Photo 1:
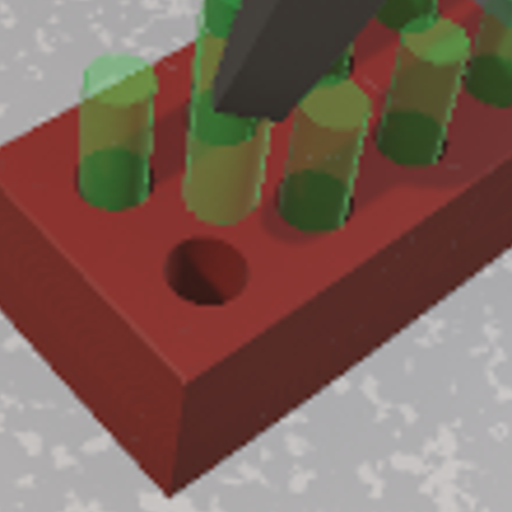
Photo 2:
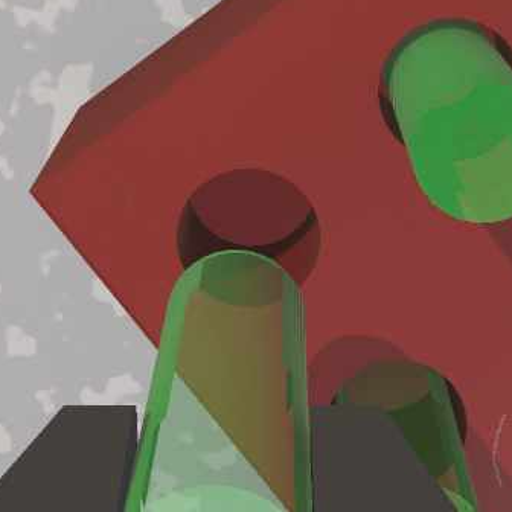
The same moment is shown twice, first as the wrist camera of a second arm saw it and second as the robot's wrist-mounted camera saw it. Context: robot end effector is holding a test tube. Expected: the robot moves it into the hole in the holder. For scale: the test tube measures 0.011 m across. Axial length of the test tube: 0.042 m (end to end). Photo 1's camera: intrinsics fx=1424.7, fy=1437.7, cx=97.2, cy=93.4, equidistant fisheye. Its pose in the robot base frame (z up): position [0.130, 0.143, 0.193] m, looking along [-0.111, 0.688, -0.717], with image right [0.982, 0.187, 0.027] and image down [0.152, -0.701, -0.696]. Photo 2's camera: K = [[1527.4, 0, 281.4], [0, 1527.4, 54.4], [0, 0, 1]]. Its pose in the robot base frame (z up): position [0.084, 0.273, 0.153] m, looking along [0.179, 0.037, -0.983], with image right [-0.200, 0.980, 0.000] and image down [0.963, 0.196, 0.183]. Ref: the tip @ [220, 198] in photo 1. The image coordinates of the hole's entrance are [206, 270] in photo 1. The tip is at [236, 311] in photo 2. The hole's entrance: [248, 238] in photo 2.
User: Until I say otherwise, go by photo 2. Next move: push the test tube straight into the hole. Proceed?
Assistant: Yes. It's lined up and straight, so guide it straight in.
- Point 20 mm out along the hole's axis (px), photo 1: [218, 186]
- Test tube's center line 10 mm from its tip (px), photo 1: [227, 151]
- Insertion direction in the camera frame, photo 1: [-0.03, 0.70, 0.72]
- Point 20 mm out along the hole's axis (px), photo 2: [243, 314]
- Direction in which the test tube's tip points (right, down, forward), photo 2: [0.00, -0.18, 0.98]
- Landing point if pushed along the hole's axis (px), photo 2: [241, 243]
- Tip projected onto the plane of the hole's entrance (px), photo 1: [209, 273]
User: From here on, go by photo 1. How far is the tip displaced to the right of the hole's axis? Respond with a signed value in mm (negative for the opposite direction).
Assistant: 1
